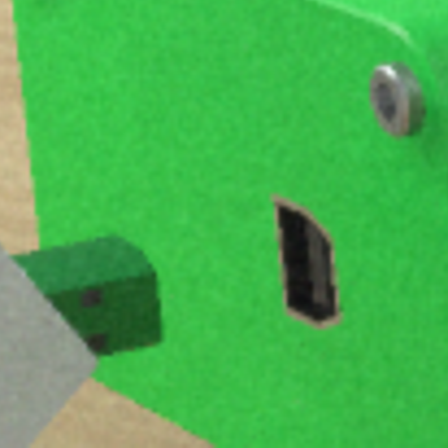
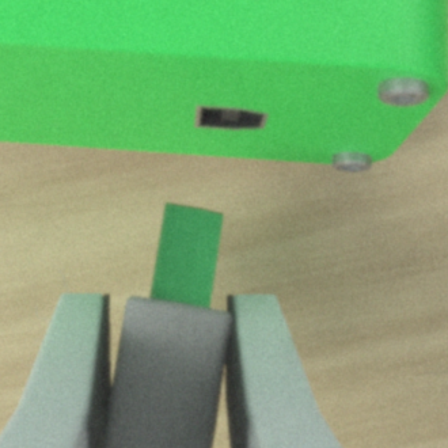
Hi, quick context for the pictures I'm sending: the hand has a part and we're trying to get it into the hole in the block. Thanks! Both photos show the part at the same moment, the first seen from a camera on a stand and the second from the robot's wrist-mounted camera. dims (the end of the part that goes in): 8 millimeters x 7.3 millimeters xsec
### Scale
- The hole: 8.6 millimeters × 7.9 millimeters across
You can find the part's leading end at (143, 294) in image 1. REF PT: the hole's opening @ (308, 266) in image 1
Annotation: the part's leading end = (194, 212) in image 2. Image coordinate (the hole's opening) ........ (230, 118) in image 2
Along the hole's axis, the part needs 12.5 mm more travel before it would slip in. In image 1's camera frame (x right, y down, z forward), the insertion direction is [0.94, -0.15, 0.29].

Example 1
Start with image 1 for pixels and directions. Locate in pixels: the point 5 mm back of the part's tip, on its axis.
(84, 306)
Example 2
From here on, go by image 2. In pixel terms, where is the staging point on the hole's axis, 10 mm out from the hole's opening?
(226, 194)
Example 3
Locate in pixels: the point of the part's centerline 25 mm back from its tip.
(161, 417)
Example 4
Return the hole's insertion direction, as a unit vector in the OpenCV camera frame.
[0.08, -0.96, 0.28]
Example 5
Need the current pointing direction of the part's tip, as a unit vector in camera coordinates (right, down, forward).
[0.17, -0.95, 0.27]
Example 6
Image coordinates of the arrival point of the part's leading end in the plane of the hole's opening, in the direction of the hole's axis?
(200, 118)
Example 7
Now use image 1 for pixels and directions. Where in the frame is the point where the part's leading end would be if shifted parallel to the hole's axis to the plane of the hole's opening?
(283, 261)
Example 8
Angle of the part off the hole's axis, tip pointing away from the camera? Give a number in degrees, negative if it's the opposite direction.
-4.9
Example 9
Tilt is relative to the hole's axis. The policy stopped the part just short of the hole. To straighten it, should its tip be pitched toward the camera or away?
Its tip should be pitched away from the camera.
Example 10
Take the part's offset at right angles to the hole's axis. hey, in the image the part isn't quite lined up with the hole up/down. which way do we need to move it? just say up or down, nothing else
down
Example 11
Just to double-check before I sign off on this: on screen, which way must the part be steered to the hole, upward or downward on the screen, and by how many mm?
Downward, 0.8 mm
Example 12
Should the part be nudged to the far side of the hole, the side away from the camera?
No
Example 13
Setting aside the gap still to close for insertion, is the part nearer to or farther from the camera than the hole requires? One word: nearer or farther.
farther
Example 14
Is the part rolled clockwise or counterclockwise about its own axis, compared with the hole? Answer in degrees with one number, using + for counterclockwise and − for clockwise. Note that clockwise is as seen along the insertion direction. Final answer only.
0.0
